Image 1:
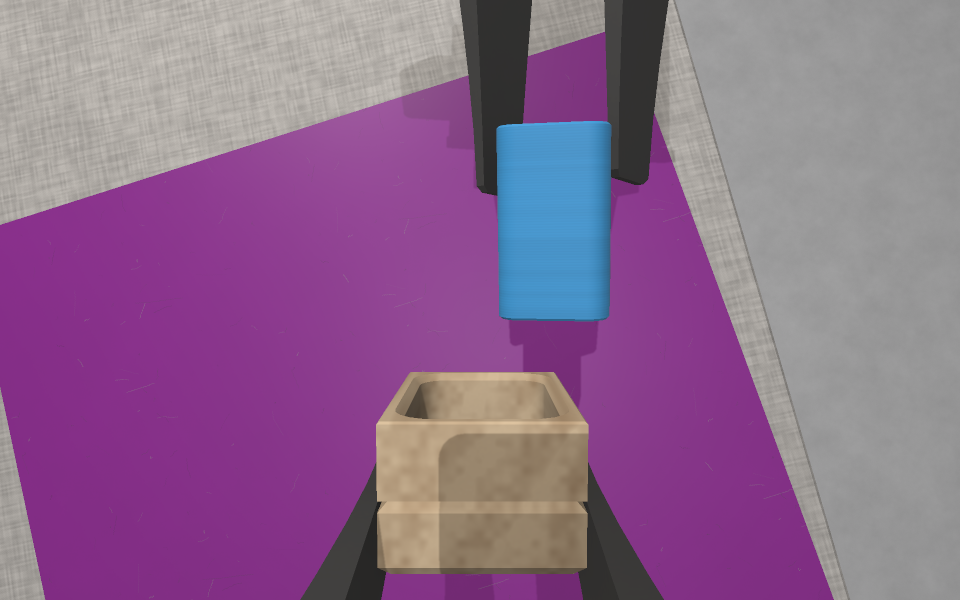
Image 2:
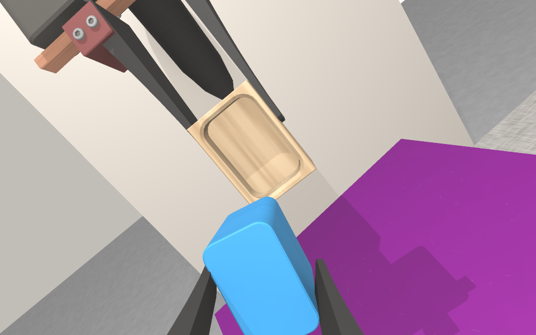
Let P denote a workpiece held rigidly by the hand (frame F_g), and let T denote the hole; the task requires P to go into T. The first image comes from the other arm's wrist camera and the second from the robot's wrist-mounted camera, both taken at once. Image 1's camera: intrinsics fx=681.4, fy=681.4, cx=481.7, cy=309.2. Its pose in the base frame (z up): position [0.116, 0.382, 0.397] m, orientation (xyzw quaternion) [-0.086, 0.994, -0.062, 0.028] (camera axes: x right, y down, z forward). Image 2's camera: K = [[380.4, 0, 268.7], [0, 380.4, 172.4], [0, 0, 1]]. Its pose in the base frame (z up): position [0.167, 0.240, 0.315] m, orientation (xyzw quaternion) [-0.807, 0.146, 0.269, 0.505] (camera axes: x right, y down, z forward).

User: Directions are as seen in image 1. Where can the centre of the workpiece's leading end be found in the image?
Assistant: [558, 307]
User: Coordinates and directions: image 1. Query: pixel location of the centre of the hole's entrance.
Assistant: [482, 392]
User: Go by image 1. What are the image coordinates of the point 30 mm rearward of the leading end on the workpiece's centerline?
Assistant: [558, 173]
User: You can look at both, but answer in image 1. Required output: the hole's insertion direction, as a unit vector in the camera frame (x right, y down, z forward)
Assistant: [0.00, 1.00, 0.07]
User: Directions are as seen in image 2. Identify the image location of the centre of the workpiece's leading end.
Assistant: [268, 246]
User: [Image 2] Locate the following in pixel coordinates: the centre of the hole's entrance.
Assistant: [252, 149]
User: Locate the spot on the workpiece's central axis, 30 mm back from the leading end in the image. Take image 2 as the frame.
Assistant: [263, 277]
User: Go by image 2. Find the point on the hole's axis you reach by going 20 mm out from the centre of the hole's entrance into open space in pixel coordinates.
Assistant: [248, 157]
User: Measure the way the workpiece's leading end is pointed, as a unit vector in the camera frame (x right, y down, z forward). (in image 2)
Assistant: [0.06, -0.13, 0.99]
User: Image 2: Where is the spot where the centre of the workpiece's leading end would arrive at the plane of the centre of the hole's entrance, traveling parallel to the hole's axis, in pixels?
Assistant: [269, 234]
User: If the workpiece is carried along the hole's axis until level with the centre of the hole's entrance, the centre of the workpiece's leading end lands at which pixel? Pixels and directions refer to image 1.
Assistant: [558, 364]
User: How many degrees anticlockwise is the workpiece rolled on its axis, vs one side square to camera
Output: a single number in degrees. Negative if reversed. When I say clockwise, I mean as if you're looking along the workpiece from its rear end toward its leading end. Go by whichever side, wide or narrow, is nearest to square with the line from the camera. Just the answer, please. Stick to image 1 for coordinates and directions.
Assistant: -4
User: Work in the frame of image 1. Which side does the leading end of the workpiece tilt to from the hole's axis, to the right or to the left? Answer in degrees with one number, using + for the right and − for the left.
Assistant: 1
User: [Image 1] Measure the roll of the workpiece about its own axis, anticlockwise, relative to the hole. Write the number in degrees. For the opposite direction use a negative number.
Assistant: -11
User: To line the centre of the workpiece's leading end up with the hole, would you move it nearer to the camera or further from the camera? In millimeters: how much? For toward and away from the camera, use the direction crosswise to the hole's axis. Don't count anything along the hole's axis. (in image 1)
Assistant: Nearer, 34 mm
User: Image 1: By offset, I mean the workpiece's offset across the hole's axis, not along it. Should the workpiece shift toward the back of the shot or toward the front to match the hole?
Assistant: Toward the front
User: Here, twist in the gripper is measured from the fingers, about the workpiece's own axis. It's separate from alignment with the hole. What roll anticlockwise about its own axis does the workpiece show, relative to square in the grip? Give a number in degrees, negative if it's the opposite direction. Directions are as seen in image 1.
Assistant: 28
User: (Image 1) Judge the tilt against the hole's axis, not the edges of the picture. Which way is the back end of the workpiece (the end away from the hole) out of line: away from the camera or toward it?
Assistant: Toward it
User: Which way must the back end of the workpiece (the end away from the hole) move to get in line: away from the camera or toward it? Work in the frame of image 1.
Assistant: Away from the camera
